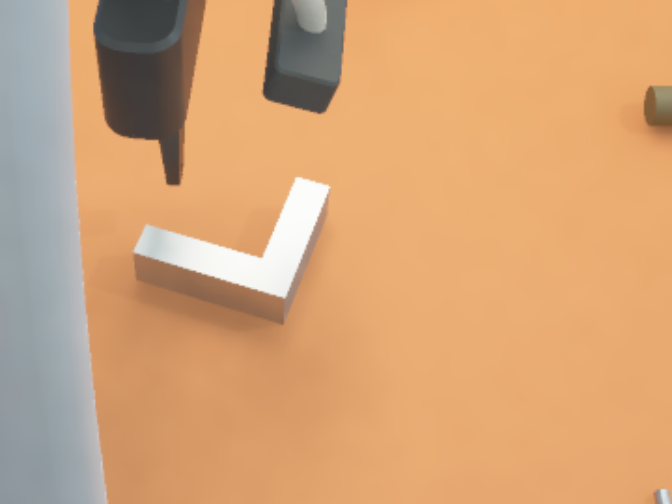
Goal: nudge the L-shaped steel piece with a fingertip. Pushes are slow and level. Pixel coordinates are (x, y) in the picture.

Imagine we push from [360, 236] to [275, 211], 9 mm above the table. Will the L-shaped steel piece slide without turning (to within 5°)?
No
